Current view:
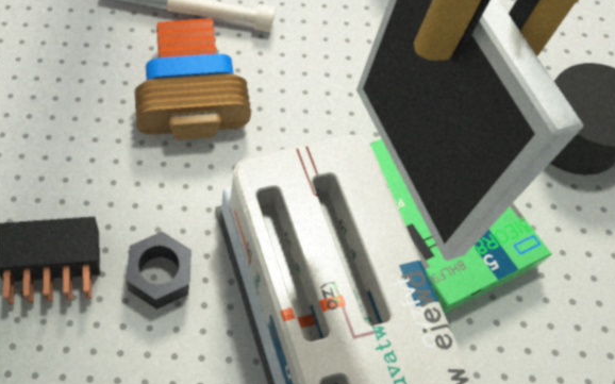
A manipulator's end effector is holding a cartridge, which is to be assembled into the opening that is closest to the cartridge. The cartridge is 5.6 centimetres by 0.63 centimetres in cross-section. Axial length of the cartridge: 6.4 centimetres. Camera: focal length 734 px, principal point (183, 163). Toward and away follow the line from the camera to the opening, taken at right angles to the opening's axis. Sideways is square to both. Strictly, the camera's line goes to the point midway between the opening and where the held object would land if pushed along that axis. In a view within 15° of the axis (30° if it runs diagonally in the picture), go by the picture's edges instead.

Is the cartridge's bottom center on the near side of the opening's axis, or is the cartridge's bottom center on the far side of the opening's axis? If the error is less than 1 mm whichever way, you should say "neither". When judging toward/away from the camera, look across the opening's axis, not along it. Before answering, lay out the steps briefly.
Bottom at (407, 167), opening at (350, 245)
Gap along the axis ≈ 68.9 mm
Pushed straight in, it lands at (355, 258)
Its miss has a component of 9.4 px to the near side
Scale that way ≈ 2.53 px/mm
Offset = 9.4 / 2.53 = 3.7 mm
Final answer: near side
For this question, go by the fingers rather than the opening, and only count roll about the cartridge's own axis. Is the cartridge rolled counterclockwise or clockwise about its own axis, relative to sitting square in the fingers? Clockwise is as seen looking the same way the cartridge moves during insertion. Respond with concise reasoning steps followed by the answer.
Across its bottom, its midline runs from (365, 89) to (453, 256)
Square in the fingers, that would run from (393, 85) to (422, 261)
So it's rolled about 18° counterclockwise
Final answer: counterclockwise
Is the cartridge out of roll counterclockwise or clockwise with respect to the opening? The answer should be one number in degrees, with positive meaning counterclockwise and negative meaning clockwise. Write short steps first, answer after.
Across its bottom, its midline runs from (365, 89) to (453, 256)
Matched to the opening, that would run from (370, 87) to (448, 258)
So it's rolled about 3° counterclockwise
Final answer: 3
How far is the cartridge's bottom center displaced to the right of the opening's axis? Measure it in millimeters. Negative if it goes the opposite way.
3.8
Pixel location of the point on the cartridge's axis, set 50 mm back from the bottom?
(469, 57)
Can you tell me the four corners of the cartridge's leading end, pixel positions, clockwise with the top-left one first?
(358, 91), (373, 87), (462, 253), (445, 259)
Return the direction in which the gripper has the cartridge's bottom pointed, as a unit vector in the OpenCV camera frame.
[0.00, 0.48, 0.88]
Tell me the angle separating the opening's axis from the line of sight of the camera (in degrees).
25 deg
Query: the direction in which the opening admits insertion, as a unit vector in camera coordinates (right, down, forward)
[0.00, 0.48, 0.88]
